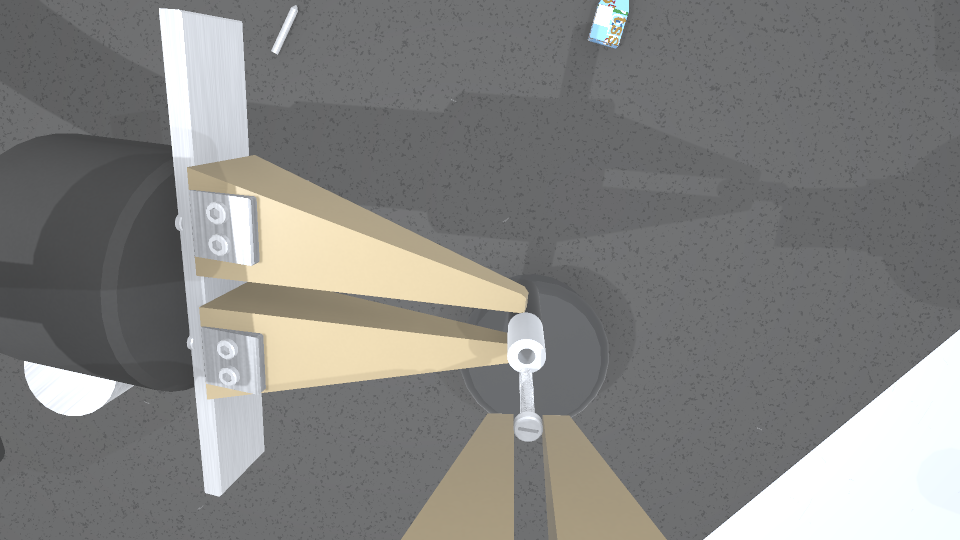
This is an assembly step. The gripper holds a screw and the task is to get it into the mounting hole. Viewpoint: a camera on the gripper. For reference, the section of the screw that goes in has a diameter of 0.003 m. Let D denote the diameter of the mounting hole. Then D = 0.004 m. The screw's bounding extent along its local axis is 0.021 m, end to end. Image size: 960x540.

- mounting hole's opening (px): (526, 356)
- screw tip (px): (525, 373)
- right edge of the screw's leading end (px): (532, 373)
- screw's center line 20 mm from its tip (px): (528, 427)
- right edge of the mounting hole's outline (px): (535, 356)
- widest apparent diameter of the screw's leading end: 13 px
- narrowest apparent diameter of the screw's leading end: 12 px
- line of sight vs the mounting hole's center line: 29°
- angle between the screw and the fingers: 0°
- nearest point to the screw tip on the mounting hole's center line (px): (526, 356)
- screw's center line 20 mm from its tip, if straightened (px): (528, 427)
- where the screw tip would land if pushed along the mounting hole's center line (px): (525, 373)
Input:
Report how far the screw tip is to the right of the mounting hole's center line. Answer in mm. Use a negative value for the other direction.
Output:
-0.3
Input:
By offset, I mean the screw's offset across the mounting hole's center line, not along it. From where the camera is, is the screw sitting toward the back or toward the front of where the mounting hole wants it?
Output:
back
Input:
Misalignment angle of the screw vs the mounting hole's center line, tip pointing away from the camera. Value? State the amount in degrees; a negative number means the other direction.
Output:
0
